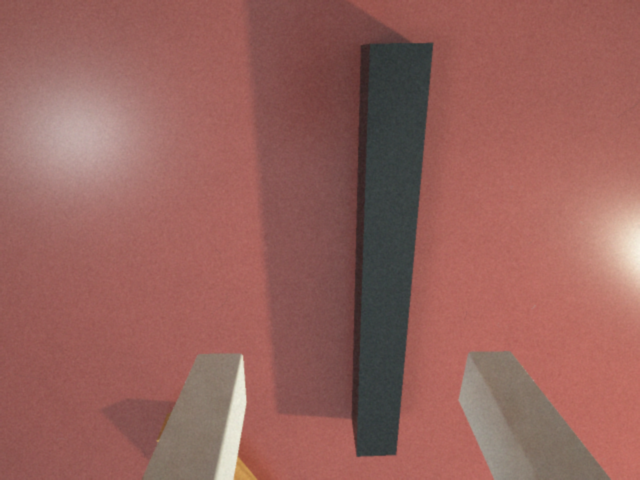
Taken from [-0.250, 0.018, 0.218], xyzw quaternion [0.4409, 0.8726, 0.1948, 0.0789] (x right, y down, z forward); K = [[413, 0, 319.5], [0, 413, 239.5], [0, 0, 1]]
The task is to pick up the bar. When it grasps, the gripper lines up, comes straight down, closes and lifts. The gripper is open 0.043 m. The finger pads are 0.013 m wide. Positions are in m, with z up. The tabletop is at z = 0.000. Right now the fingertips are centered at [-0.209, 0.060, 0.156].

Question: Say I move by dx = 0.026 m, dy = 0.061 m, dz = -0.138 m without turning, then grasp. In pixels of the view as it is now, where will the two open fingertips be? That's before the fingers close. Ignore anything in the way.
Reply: [345, 280] and [421, 279]

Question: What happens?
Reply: It's held firmly, and lifts cleanly.
